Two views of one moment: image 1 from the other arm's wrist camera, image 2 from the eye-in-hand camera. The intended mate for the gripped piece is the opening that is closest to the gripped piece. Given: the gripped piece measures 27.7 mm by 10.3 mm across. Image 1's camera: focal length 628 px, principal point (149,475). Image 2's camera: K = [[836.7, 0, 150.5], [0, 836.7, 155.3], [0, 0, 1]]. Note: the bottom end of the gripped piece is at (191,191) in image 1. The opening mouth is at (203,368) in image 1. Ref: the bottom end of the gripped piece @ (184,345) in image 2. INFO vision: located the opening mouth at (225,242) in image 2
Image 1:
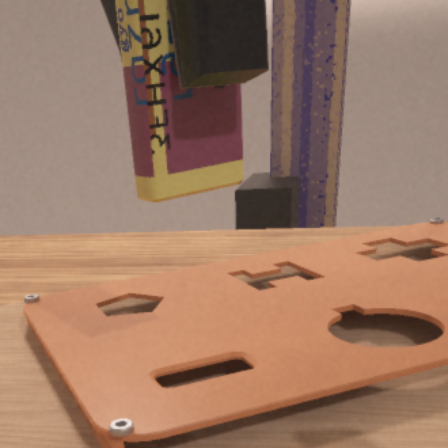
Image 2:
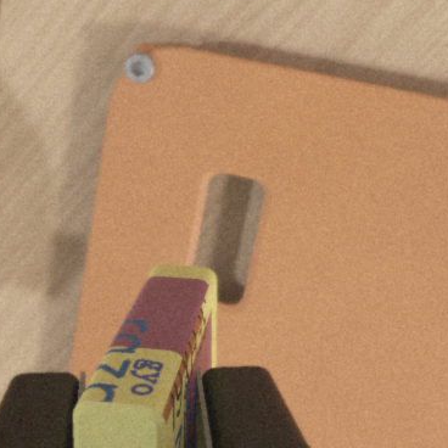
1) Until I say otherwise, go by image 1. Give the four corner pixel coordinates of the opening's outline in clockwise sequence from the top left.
(150,372), (239,351), (258,365), (165,387)
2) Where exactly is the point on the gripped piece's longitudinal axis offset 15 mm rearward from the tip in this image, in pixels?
(186,125)
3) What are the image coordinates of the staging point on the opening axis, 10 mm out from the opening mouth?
(202,336)
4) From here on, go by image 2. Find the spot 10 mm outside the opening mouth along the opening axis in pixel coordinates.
(218,259)
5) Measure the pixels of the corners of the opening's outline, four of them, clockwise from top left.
(209,170), (267,183), (240,310), (186,297)
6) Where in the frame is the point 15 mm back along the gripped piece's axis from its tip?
(166,394)
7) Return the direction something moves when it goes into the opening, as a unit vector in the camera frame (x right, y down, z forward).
[0.22, -0.26, 0.94]
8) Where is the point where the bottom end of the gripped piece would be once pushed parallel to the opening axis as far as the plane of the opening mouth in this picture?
(226,237)
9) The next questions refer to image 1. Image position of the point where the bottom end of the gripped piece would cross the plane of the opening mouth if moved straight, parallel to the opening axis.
(200,369)
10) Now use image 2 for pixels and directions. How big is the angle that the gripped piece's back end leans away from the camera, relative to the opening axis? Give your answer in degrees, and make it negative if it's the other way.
-1
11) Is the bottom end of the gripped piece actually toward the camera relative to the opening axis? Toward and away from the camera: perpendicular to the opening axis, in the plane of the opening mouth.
yes
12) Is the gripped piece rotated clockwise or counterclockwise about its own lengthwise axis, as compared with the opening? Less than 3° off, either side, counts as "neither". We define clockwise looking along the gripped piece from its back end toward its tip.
counterclockwise
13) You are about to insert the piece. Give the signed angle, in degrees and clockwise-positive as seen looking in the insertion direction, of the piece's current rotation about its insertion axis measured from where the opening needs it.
-10°
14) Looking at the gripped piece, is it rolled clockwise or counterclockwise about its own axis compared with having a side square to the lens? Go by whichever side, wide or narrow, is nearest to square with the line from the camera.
counterclockwise
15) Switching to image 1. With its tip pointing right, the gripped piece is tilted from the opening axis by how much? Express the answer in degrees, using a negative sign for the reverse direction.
+1
